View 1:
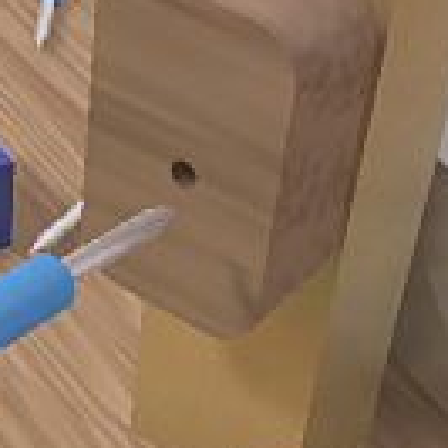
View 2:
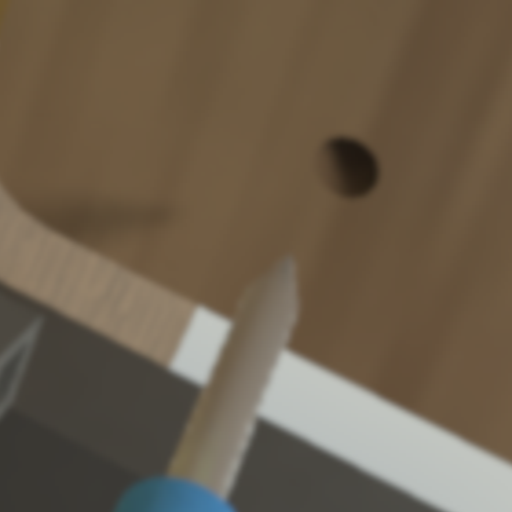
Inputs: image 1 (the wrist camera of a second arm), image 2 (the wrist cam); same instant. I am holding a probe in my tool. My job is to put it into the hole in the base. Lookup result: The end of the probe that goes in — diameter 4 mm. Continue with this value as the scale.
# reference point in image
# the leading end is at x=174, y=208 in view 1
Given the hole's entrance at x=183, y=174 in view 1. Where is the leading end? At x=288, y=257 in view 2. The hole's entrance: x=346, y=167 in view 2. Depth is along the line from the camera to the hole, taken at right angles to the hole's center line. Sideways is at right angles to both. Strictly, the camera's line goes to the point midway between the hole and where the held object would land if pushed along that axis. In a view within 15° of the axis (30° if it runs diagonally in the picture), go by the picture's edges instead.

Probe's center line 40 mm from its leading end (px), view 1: x=11, y=306
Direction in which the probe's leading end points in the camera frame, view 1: [0.49, -0.35, 0.80]
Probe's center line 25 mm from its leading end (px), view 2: x=204, y=466
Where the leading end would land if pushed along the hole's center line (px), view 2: x=325, y=210
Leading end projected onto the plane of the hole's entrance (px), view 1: x=204, y=186
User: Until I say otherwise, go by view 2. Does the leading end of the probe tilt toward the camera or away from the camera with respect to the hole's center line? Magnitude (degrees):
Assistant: Toward, 1 degree
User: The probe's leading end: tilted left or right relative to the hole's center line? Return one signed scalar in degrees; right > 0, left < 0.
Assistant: -9
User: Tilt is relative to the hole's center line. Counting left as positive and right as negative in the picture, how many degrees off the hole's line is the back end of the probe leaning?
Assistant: -9°
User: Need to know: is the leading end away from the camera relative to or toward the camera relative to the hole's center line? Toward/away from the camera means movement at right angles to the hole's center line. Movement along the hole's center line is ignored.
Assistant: Away
